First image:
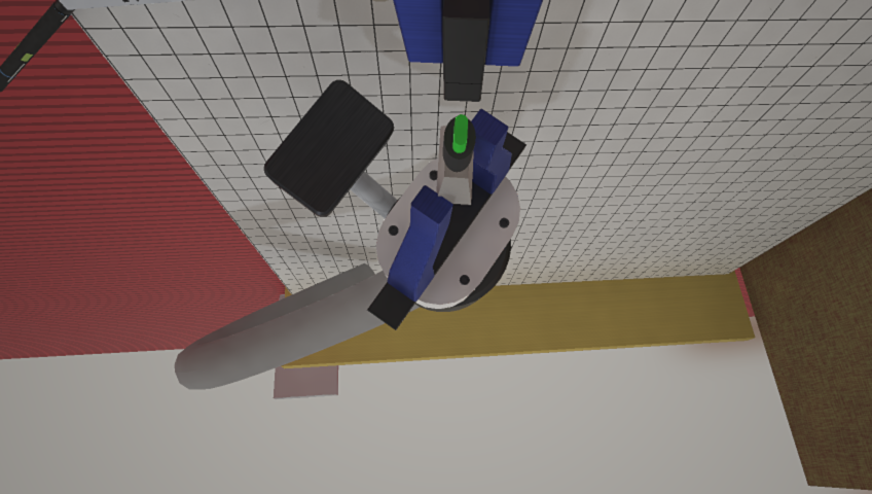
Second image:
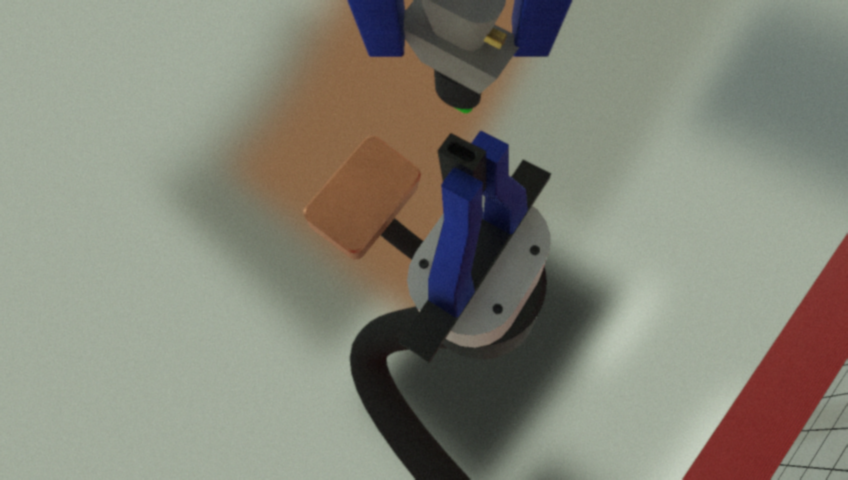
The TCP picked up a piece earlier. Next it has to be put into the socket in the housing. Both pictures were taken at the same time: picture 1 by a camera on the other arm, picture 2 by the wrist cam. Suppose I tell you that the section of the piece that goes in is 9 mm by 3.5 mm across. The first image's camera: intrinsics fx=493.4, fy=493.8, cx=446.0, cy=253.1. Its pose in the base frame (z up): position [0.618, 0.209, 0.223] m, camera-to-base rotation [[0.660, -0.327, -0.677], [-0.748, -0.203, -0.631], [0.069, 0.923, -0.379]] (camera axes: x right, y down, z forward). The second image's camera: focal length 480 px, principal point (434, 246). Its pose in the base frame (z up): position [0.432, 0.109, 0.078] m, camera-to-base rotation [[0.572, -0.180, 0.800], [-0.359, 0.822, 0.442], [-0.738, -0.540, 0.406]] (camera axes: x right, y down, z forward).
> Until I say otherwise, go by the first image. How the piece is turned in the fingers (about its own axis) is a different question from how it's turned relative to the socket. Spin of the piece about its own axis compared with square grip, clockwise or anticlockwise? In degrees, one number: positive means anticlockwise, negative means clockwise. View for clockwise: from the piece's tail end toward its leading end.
-31.5
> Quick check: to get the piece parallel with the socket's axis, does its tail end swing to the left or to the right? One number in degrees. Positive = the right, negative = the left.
2.5
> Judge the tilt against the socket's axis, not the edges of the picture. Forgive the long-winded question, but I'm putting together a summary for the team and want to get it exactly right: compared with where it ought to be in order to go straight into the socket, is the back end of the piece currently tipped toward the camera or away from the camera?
Away
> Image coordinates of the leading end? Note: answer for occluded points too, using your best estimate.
(461, 129)
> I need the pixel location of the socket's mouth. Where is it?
(463, 73)
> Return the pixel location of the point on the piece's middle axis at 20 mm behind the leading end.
(456, 157)
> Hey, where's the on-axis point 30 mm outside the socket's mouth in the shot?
(460, 141)
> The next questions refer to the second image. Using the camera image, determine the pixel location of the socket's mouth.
(461, 151)
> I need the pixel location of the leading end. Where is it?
(457, 103)
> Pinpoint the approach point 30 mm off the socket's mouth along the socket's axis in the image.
(456, 86)
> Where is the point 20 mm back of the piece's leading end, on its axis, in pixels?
(458, 53)
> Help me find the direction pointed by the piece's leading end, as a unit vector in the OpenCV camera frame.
[0.04, 0.26, 0.96]
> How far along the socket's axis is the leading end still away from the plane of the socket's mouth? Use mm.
23.4 mm
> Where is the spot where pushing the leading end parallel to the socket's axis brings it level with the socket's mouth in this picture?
(461, 151)
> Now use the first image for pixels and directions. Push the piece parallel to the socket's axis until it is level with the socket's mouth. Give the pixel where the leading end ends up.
(463, 73)
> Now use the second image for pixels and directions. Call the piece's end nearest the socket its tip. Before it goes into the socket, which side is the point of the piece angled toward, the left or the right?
It's angled toward the left.
